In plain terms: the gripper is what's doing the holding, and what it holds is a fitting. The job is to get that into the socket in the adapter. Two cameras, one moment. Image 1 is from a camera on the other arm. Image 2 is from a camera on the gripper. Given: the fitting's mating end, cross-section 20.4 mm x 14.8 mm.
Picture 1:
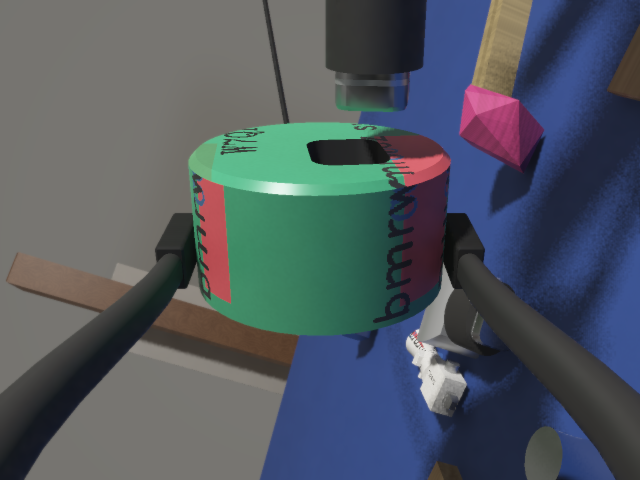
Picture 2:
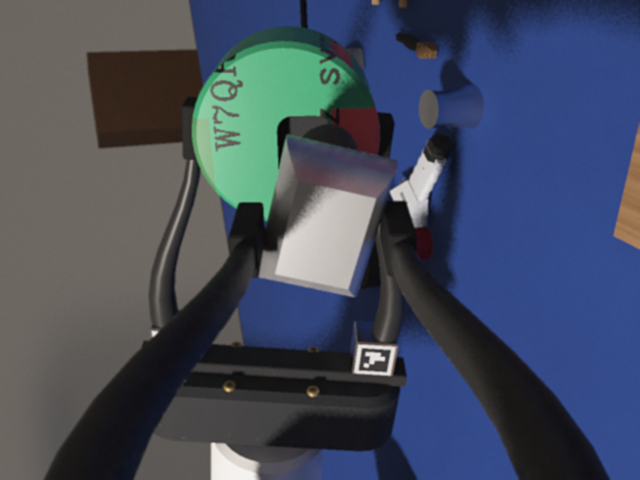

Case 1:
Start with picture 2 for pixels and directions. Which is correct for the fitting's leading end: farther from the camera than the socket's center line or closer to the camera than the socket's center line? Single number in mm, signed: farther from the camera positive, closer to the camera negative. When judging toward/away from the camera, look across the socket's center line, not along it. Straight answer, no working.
-0.2
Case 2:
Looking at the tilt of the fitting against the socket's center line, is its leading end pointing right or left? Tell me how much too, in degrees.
0 degrees
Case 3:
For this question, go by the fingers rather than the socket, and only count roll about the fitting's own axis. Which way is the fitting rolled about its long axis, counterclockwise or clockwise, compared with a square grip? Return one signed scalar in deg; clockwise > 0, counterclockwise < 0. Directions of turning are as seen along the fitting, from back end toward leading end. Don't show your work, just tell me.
14
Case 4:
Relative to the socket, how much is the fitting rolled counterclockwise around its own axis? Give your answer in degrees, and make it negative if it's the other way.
-14
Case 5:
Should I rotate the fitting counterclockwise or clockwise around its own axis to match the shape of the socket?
counterclockwise
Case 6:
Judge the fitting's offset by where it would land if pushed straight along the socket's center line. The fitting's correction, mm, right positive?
-5.6 mm
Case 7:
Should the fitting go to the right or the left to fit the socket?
It should go to the left.
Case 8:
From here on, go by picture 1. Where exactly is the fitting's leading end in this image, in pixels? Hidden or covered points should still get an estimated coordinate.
[373, 102]
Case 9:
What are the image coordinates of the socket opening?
[346, 151]
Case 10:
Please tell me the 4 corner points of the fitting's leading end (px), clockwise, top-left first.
[345, 94], [407, 95], [405, 112], [334, 110]
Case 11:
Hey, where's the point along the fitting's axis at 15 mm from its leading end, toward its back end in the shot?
[375, 29]
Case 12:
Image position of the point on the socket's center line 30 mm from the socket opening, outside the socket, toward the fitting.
[348, 5]
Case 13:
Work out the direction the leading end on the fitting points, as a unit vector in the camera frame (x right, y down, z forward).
[0.01, 0.92, 0.38]
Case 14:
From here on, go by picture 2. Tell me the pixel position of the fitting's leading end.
[323, 162]
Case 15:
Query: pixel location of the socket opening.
[304, 151]
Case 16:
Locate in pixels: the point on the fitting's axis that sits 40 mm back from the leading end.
[323, 219]
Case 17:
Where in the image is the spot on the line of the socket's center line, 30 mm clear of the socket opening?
[302, 187]
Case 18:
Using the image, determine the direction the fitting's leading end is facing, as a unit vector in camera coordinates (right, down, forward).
[0.00, -0.45, 0.89]
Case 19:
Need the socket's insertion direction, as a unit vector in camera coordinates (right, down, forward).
[0.00, -0.45, 0.89]
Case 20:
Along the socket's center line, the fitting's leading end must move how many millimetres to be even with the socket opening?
10.4 mm
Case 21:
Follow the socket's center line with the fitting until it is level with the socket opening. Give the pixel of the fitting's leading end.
[322, 150]
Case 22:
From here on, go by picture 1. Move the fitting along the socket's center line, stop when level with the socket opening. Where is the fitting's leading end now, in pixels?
[372, 150]
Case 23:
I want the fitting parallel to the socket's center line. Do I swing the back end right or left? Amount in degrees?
0 degrees
